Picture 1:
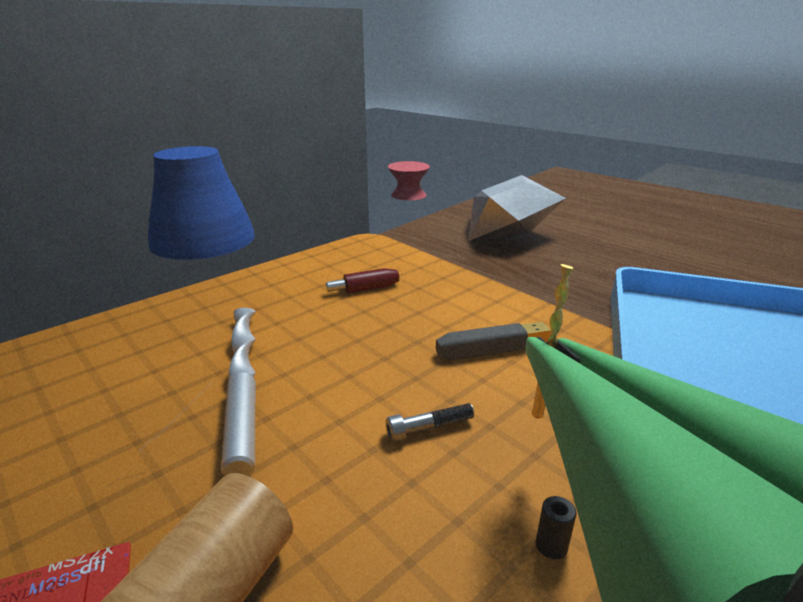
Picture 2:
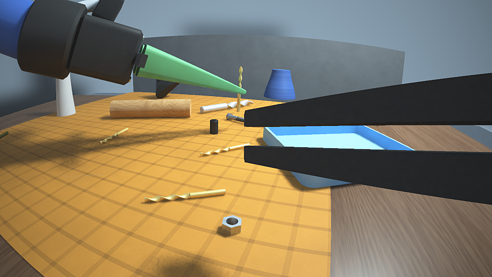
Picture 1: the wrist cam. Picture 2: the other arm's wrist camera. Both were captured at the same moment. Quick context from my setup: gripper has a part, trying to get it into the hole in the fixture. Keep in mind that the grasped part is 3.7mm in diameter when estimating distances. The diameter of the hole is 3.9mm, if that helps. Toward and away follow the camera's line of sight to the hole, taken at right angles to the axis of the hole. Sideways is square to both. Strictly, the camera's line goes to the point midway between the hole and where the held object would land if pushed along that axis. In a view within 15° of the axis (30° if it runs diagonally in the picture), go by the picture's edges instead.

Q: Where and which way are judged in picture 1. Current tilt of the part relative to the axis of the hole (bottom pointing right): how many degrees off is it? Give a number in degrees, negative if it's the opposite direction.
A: -1
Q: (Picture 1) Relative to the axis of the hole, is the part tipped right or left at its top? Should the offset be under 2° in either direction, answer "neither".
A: neither
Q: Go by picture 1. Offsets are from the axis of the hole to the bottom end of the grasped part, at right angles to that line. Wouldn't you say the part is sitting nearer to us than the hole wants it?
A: No
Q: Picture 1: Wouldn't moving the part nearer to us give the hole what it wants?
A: Yes
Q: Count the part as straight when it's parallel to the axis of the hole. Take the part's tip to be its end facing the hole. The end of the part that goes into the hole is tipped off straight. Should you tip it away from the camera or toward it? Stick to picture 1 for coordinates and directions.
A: away
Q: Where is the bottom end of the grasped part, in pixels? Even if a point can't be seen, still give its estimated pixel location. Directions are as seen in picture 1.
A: (537, 415)
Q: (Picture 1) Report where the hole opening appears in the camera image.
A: (559, 508)
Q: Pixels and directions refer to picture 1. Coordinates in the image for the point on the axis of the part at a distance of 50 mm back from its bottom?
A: (565, 272)
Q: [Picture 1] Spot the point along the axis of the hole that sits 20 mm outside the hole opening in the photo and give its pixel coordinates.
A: (571, 453)
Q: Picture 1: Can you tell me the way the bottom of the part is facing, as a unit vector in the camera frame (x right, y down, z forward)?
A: [-0.03, 0.89, 0.46]
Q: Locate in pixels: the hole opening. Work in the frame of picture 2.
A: (214, 120)
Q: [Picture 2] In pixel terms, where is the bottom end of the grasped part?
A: (238, 111)
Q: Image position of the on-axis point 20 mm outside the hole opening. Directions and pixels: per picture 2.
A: (214, 102)
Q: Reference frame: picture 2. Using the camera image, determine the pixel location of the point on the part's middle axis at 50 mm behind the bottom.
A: (240, 68)
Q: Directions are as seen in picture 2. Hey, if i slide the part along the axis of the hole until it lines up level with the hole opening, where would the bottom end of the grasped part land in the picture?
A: (238, 117)
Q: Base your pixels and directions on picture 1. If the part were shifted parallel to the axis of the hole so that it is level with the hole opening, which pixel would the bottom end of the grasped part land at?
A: (534, 431)
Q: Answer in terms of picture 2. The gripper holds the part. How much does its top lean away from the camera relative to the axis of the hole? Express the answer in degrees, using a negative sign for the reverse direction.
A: -1
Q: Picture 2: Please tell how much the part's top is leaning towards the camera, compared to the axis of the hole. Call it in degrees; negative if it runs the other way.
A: 1
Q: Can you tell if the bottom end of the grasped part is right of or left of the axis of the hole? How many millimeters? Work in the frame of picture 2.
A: Right, 26.8 mm
